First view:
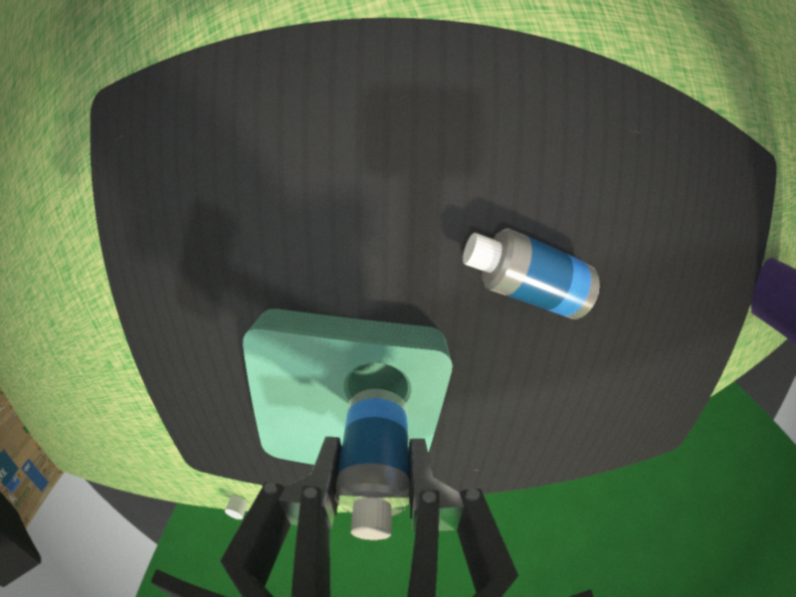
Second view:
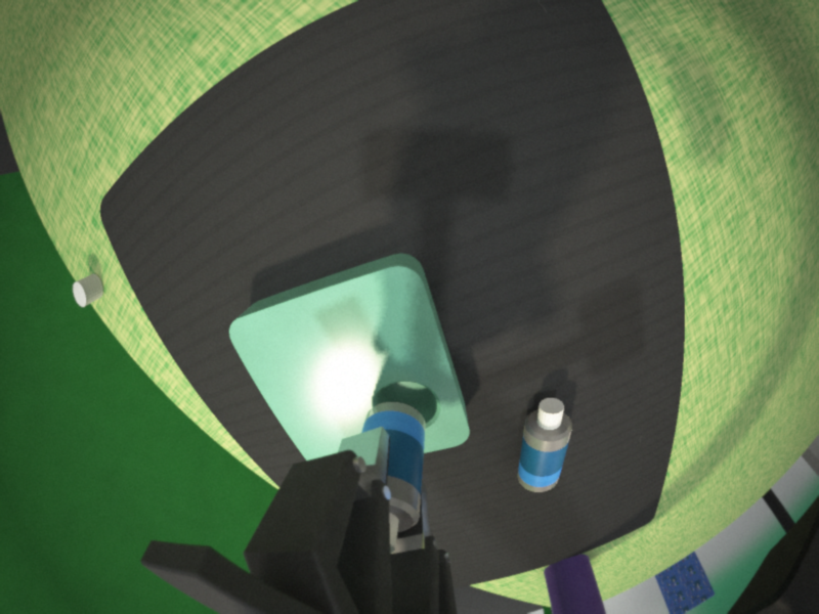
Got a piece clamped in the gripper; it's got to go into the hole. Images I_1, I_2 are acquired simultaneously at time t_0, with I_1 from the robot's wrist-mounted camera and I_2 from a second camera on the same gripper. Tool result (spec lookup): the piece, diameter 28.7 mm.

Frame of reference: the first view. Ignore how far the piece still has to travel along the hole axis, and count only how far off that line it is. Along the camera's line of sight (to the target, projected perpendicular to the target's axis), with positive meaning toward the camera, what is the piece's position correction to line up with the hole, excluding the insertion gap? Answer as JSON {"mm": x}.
{"mm": 5}
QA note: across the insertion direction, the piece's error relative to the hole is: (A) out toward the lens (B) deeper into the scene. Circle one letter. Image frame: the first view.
B
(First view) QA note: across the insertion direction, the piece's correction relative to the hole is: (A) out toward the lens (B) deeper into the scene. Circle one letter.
A
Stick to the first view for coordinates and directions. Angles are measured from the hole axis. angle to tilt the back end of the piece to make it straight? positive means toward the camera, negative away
+3°
